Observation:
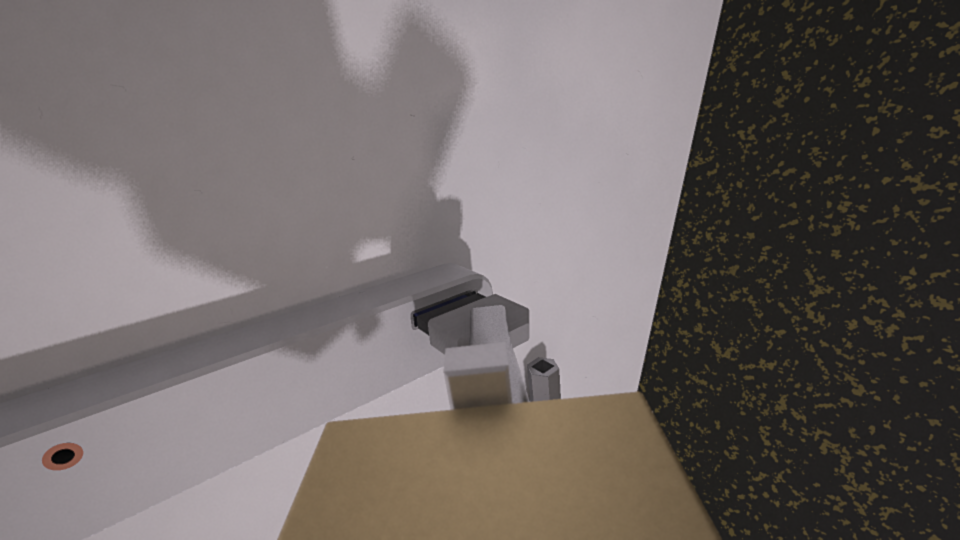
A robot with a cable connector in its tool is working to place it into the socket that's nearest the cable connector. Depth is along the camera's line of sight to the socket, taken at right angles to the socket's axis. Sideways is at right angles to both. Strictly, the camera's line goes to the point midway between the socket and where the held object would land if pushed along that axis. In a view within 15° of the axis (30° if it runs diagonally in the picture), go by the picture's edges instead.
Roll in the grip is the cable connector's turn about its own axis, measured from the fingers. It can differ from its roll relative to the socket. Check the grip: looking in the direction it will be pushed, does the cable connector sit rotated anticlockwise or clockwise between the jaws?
It sits rotated clockwise between the jaws.
